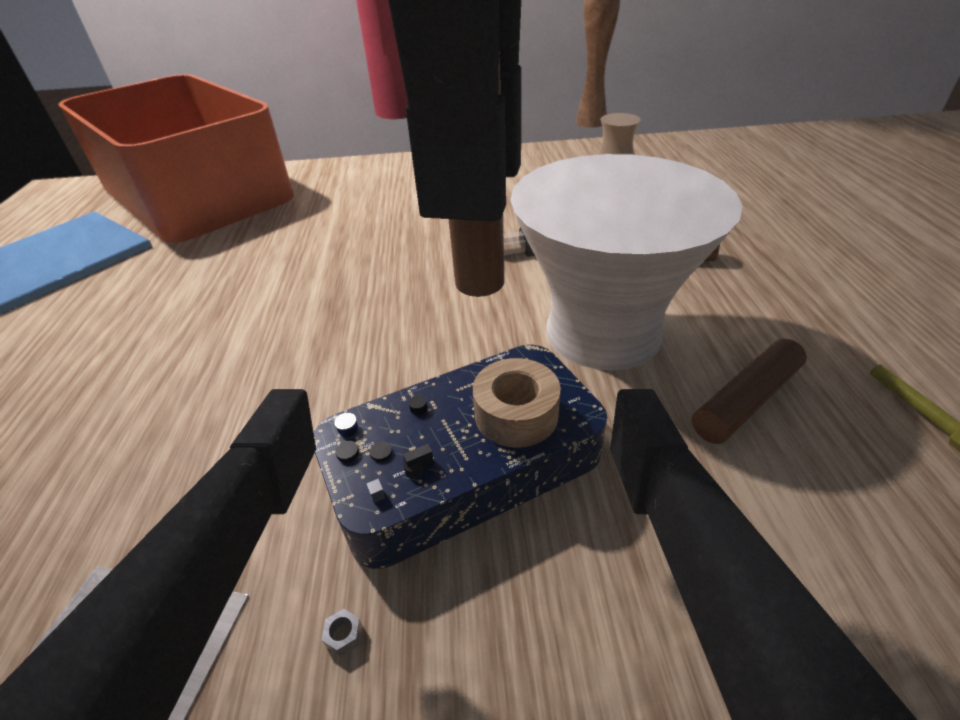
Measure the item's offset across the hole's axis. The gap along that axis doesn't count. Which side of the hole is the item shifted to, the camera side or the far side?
The far side, 4.7 mm.
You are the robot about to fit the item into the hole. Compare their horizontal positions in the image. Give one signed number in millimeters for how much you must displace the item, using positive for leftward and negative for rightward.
-10.3 mm
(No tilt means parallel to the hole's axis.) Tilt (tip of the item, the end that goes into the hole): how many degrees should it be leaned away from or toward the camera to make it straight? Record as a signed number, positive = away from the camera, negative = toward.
-3°
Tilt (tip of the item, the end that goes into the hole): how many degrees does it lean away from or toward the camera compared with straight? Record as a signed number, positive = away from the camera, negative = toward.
3°
